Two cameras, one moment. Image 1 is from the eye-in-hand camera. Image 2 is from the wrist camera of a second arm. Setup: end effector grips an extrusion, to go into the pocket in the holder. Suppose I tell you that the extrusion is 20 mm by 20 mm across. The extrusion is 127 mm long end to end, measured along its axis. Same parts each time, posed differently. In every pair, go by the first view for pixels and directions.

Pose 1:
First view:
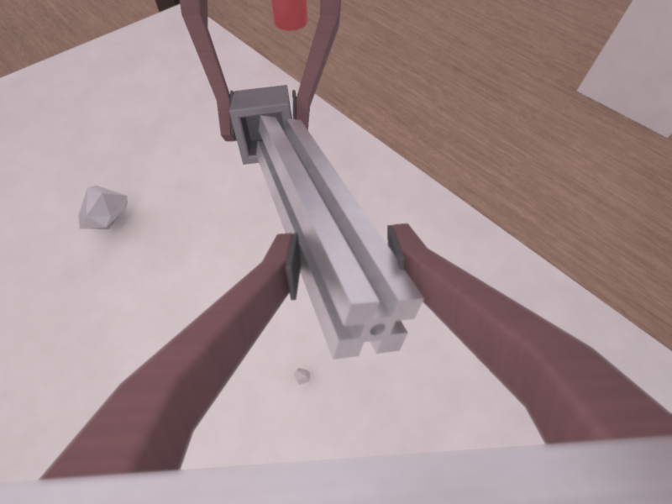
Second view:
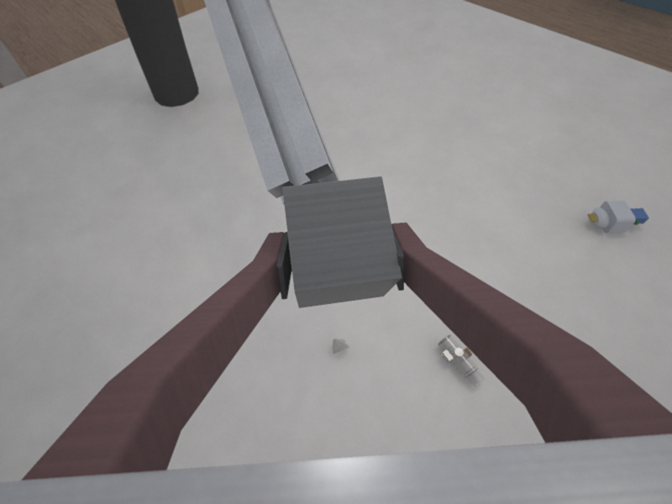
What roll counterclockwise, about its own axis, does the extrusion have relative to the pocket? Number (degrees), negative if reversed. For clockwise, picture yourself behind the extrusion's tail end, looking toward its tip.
-17
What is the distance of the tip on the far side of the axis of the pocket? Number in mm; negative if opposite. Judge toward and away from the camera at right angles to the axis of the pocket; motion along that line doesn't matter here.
-2
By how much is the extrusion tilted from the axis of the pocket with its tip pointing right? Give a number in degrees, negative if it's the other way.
-11
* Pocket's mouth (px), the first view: [264, 135]
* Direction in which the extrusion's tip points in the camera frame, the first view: [-0.31, -0.60, 0.74]

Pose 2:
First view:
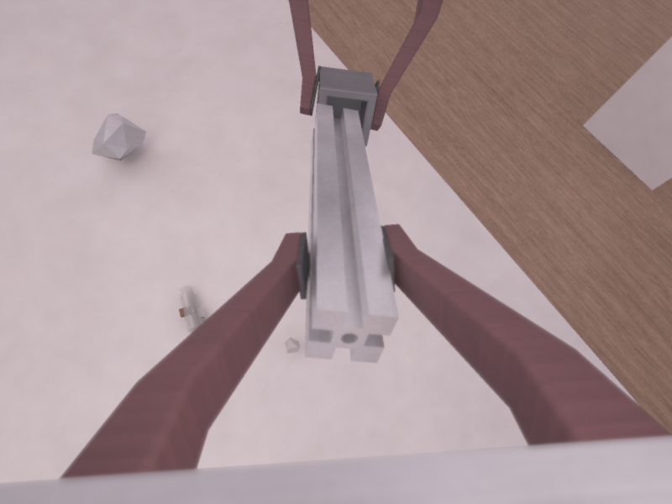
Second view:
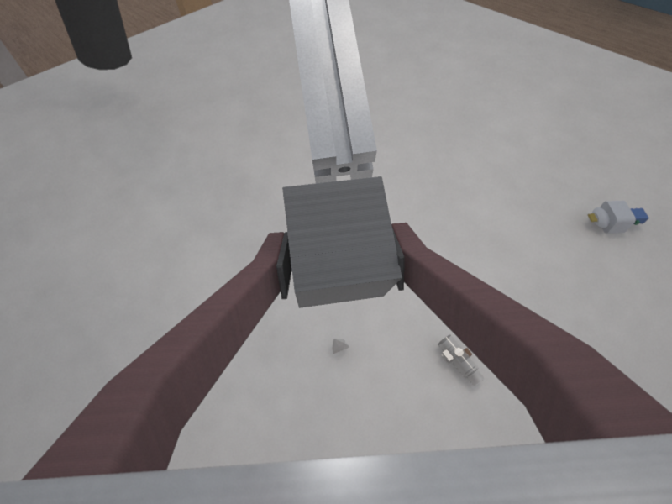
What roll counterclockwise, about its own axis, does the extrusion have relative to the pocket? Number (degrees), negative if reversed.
-4
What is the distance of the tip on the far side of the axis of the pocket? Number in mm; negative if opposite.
-2
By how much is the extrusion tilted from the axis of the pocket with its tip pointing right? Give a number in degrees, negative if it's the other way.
-1
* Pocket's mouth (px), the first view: [344, 119]
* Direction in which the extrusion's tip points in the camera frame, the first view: [-0.03, -0.67, 0.75]

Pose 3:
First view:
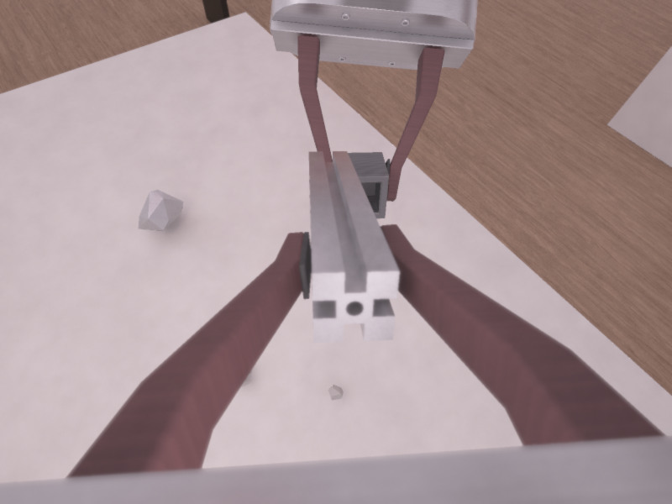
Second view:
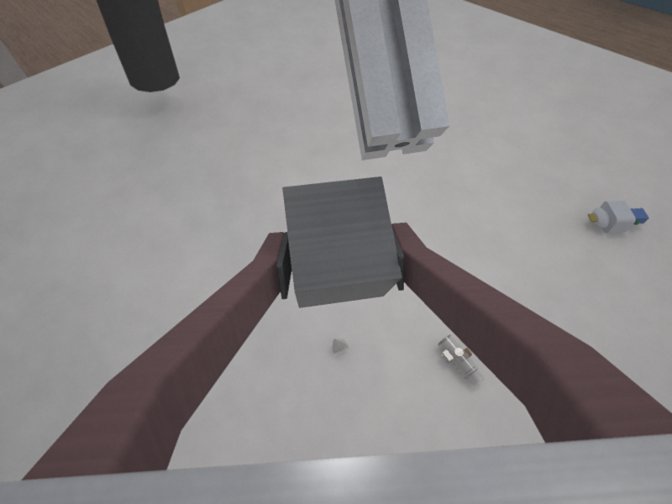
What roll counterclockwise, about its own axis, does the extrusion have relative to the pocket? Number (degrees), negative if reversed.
-2
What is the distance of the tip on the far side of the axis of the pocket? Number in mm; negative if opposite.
-24
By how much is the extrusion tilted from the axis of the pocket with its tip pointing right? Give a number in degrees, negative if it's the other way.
-3
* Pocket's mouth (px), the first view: [362, 199]
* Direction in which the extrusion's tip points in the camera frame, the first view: [-0.07, -0.45, 0.89]
